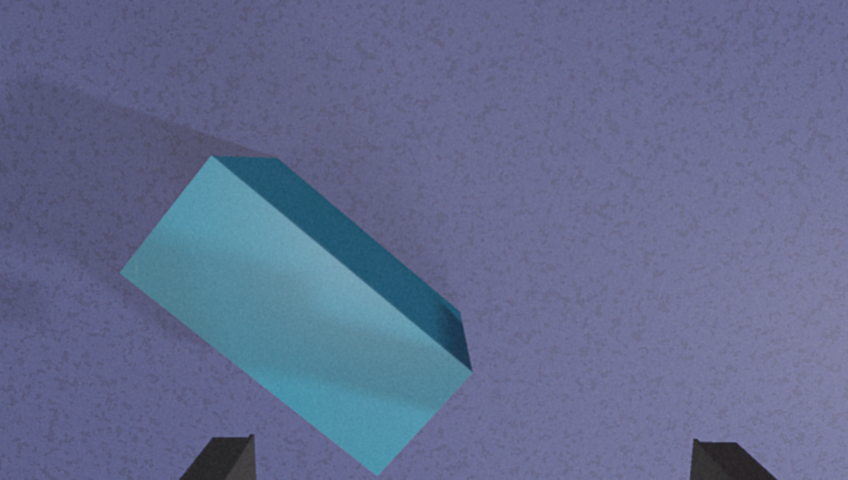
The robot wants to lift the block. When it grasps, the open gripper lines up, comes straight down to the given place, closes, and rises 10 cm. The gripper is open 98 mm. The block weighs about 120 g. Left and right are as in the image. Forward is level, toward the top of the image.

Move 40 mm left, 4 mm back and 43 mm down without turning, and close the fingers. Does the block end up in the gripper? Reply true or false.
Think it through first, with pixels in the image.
Open fingertips: (173, 389) and (488, 392)
Their height above the table: 12 mm
Way in: clear.
The fingers overlap it by 37 mm from their tips.
They meet a corner or a slope.
That's too steep for friction to hold.
Answer: false

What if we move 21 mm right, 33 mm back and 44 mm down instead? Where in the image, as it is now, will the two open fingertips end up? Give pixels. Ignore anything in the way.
(370, 475) and (678, 479)

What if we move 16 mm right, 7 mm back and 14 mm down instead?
(338, 452) and (724, 456)
